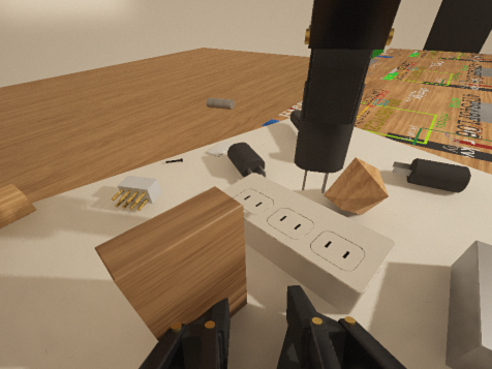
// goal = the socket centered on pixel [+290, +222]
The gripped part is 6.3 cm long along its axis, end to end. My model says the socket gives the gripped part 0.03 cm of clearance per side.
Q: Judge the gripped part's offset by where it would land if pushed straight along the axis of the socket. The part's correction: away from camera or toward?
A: Toward the camera.
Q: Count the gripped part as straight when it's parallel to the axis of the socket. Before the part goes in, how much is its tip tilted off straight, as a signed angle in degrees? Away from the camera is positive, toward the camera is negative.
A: -9°
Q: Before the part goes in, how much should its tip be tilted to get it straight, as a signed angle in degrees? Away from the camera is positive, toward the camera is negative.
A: +9°
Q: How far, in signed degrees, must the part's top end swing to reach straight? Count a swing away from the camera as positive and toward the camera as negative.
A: -9°
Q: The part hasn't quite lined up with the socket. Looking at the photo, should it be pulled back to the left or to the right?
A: It should be pulled back to the left.
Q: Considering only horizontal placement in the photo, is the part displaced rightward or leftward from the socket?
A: It's displaced rightward.
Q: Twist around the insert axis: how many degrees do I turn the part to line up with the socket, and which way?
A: 30°, clockwise
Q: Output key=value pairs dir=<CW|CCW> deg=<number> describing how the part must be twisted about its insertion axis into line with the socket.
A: dir=CW deg=30
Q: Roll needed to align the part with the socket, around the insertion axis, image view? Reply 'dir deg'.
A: cw 30
